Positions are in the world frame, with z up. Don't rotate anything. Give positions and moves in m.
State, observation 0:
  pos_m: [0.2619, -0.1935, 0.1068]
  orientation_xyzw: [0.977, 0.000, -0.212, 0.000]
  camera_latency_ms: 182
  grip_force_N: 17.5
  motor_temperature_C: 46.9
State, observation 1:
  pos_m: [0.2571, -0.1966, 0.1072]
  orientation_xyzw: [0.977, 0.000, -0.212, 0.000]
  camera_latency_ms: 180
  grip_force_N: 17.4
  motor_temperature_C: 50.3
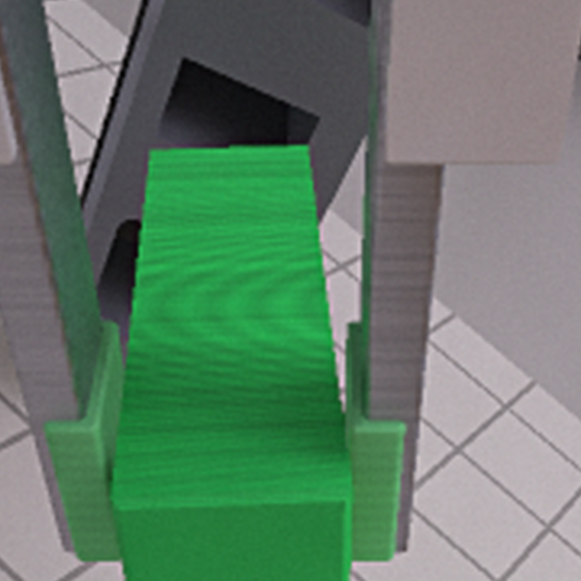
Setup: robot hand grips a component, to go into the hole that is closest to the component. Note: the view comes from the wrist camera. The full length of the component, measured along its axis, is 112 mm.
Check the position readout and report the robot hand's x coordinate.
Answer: 0.2571
